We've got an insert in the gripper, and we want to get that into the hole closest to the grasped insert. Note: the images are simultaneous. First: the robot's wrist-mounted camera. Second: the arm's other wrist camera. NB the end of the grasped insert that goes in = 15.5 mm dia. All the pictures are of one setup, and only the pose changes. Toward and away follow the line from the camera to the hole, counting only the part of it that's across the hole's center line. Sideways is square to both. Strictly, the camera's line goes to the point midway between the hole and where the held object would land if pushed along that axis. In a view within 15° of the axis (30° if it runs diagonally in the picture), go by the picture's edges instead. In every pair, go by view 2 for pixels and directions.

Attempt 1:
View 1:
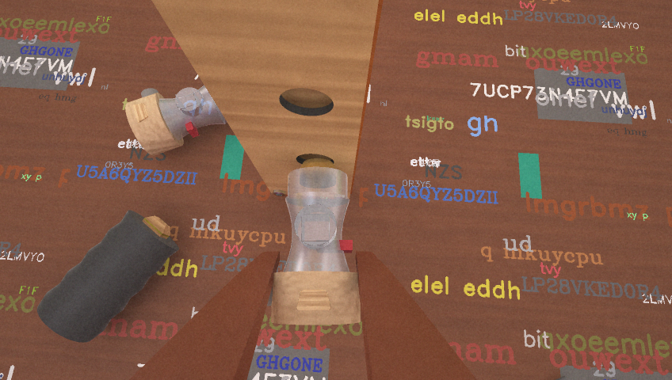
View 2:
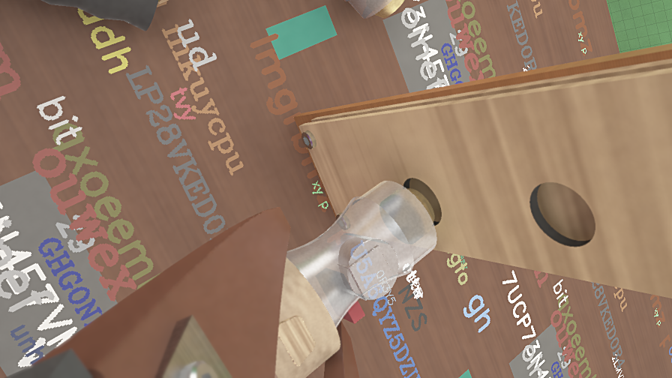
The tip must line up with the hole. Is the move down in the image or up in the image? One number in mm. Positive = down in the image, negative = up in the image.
-1

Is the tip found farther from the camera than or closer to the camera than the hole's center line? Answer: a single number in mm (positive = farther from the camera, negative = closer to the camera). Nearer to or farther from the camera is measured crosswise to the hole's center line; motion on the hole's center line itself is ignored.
2

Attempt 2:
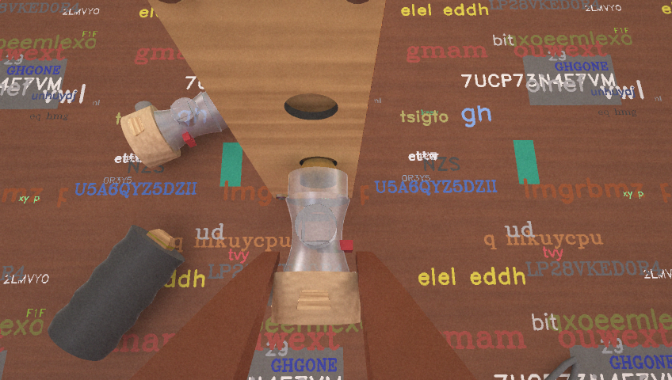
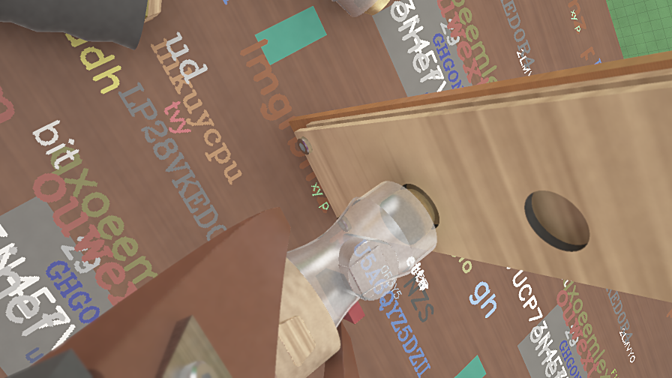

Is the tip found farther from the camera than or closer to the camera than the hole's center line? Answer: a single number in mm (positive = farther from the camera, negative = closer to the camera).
0

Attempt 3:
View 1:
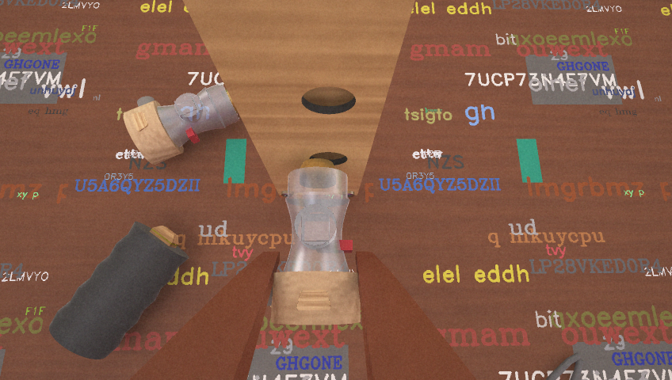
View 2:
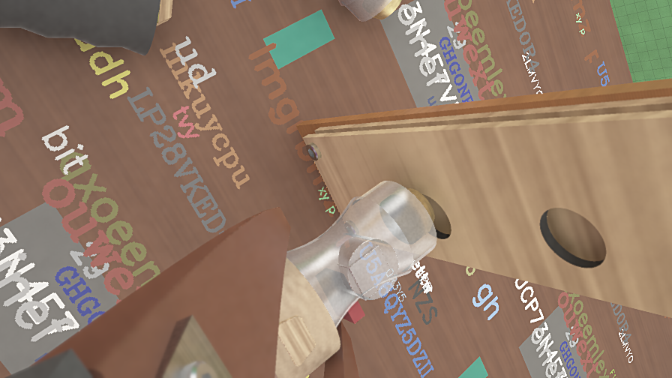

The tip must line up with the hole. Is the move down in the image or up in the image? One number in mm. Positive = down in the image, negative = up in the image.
5

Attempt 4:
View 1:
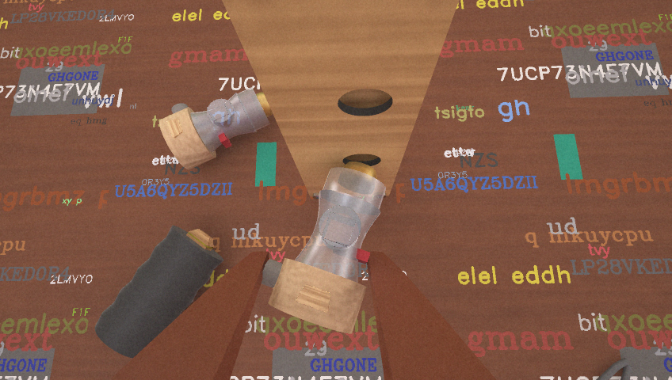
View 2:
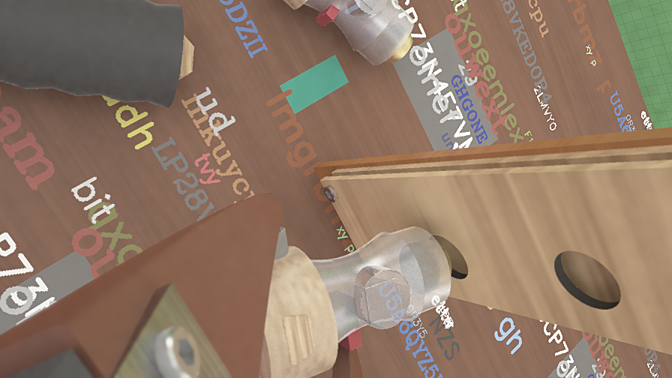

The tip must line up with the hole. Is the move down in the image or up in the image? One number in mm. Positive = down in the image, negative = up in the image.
1

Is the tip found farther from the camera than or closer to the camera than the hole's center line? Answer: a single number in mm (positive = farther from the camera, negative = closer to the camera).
2

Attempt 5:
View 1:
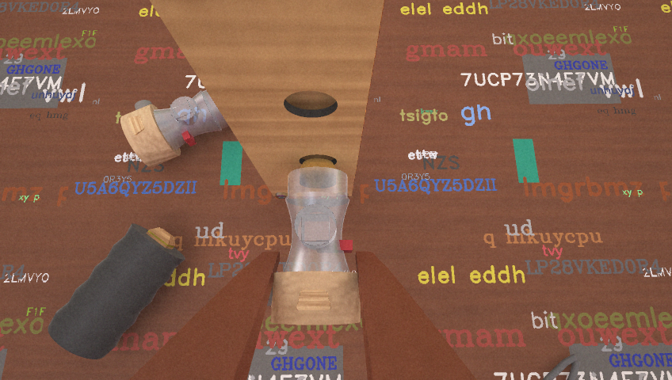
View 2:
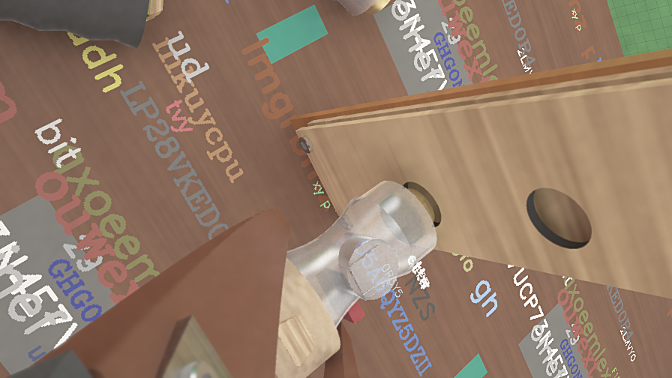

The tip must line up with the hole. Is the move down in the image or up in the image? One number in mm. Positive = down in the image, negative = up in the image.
0

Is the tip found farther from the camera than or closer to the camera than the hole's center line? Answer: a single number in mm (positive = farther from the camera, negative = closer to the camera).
0

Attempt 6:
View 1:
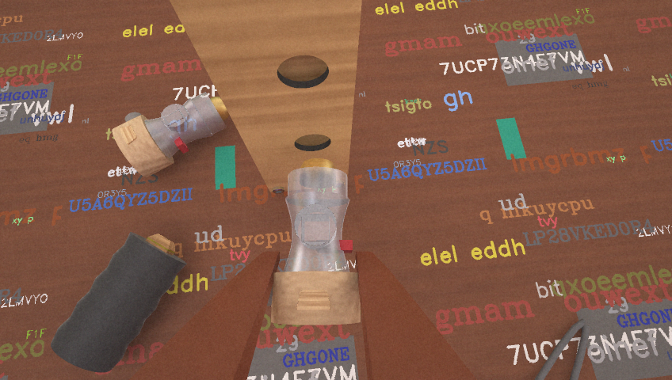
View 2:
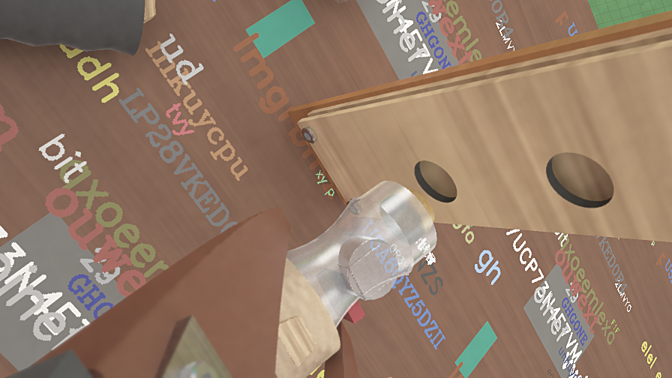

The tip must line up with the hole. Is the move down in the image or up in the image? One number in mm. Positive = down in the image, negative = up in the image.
-2

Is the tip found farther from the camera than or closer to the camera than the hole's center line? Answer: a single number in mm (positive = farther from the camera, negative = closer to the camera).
0
